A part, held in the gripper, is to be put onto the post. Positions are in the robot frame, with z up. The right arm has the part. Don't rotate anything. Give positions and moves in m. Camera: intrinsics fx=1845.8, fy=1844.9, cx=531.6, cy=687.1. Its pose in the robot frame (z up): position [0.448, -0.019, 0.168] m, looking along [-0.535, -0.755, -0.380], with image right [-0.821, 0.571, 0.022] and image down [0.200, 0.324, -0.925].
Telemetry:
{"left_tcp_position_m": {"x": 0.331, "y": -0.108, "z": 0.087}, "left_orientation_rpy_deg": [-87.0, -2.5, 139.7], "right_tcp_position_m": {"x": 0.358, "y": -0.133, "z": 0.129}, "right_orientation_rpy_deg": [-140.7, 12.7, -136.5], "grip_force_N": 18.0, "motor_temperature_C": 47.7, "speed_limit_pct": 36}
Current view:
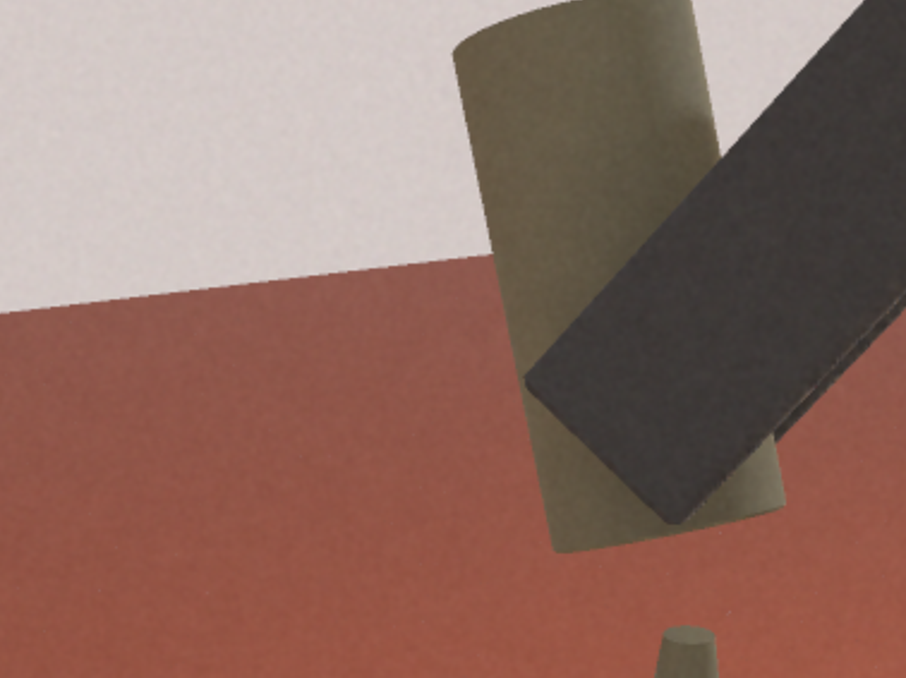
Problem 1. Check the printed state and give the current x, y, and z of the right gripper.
{"x": 0.358, "y": -0.133, "z": 0.129}
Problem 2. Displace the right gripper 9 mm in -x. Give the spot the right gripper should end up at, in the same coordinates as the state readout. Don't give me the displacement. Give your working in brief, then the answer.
Now at {"x": 0.358, "y": -0.133, "z": 0.129}
Move by {"x": -0.009, "y": 0.000, "z": 0.000}
x: 0.358 - 0.009 = 0.349
y: -0.133 + 0.000 = -0.133
z: 0.129 + 0.000 = 0.129
Answer: {"x": 0.349, "y": -0.133, "z": 0.129}
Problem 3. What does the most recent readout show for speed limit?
36%
